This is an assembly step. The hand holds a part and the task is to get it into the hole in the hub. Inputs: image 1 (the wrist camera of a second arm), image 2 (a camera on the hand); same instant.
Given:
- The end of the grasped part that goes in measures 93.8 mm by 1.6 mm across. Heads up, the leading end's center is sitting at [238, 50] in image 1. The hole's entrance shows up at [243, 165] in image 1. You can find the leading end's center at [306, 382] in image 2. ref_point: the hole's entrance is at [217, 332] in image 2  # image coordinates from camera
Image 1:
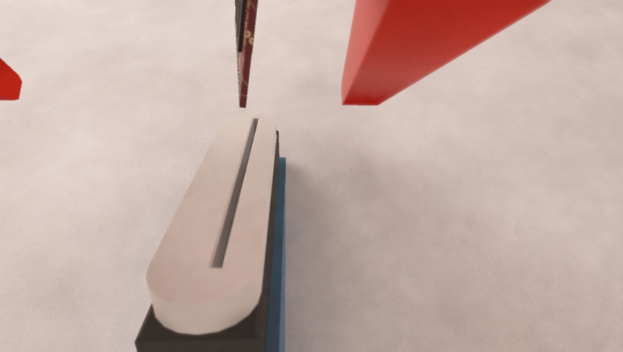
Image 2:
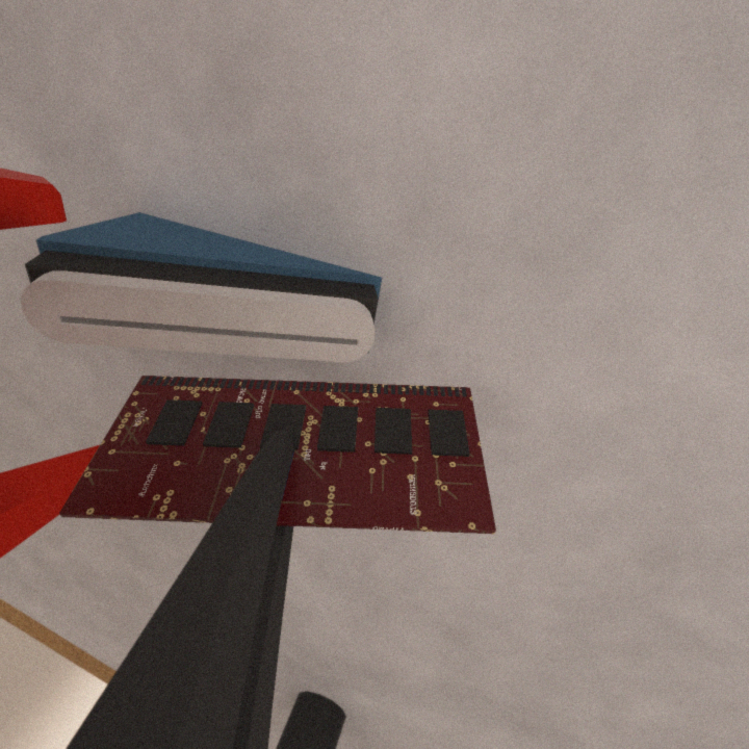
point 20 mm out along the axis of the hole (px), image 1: [238, 101]
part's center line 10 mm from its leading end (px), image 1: [241, 20]
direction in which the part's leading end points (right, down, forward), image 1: [-0.19, 0.82, 0.54]
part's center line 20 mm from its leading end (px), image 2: [294, 438]
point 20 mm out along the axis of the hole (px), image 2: [205, 365]
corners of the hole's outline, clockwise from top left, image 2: [65, 317], [352, 340], [351, 345], [67, 323]
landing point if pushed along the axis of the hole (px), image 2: [307, 332]
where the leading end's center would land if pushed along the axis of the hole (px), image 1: [244, 132]

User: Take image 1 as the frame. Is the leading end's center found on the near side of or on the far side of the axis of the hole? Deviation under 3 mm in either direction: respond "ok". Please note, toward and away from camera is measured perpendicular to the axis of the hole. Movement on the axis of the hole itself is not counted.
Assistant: far side

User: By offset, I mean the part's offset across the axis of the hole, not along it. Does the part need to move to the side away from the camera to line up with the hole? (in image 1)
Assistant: No

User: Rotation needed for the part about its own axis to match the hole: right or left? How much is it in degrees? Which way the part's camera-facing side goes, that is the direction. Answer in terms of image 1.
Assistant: left, 8.2°

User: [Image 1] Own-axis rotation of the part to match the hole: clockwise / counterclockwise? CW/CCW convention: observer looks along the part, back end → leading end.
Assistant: clockwise

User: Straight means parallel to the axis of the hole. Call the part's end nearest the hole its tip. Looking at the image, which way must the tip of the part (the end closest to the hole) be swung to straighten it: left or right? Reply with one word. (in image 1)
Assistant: right

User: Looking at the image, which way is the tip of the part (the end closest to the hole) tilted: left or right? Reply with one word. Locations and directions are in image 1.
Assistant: left

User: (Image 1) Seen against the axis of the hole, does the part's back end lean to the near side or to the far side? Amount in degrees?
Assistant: near side, 8.2°

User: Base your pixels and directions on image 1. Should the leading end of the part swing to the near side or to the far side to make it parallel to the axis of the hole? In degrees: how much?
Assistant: near side, 8.2°

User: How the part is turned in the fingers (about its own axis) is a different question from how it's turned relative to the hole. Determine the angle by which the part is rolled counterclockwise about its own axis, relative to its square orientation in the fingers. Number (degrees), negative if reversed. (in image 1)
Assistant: -1.1
